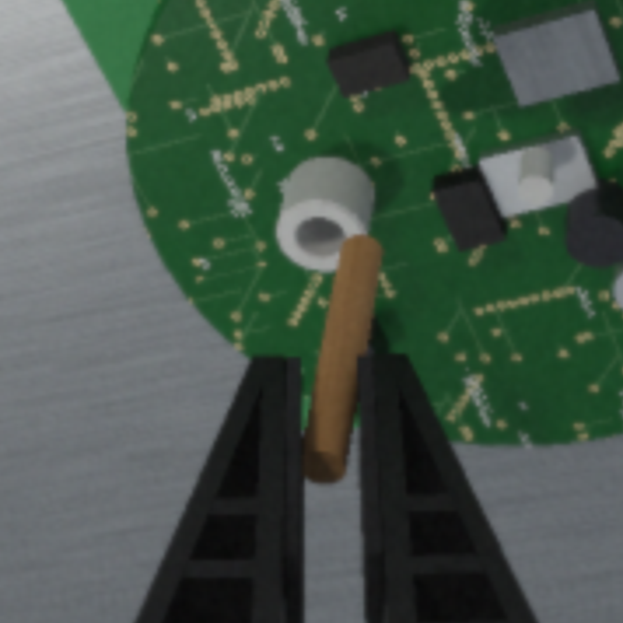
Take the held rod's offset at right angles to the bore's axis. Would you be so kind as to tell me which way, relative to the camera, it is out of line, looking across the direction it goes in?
Toward the camera

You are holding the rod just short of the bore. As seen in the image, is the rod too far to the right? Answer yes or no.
Yes
